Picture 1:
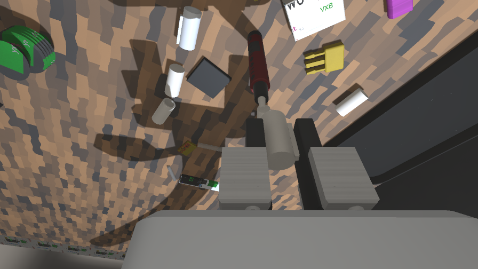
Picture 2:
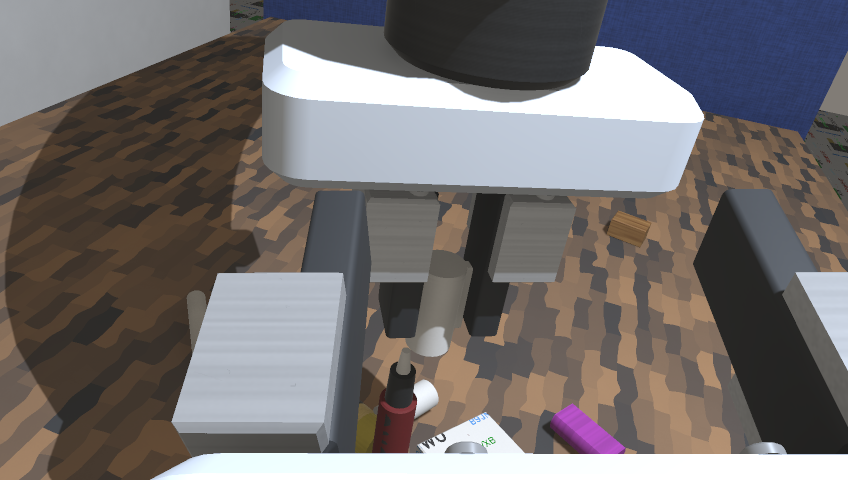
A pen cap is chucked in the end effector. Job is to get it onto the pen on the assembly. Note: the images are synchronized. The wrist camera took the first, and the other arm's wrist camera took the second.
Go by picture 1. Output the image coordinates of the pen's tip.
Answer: [262, 108]

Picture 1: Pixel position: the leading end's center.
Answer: [272, 119]

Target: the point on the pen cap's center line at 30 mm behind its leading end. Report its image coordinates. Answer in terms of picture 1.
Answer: [279, 158]

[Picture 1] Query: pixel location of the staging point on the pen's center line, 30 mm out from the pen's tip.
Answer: [266, 144]

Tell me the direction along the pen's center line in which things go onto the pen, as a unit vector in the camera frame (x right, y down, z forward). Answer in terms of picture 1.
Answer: [0.01, -0.71, 0.70]

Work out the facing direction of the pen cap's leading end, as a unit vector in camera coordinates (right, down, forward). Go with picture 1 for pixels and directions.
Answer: [0.00, -0.71, 0.70]

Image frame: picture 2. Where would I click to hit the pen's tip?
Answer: [406, 350]

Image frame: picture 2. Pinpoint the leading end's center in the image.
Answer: [427, 341]

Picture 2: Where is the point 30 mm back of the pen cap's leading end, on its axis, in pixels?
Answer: [441, 269]

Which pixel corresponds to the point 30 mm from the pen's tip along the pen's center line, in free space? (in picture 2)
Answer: [417, 280]

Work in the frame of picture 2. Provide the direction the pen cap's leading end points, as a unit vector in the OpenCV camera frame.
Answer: [-0.15, 0.84, 0.53]

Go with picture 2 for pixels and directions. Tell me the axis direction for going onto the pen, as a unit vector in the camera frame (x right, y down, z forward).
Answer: [-0.13, 0.84, 0.53]

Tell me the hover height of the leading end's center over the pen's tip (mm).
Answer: 6.8 mm

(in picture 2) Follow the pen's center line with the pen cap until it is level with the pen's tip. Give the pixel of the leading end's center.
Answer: [424, 356]

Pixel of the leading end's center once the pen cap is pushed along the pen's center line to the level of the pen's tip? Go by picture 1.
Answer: [271, 112]

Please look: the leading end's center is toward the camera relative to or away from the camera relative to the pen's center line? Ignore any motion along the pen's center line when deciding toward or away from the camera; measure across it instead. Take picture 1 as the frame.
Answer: Away

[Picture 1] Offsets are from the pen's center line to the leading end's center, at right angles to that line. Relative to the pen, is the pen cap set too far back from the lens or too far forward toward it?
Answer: Too far back from the lens, 4.4 mm.

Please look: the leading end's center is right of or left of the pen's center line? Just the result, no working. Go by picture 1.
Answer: Right

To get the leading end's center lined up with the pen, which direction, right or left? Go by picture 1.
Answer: Left
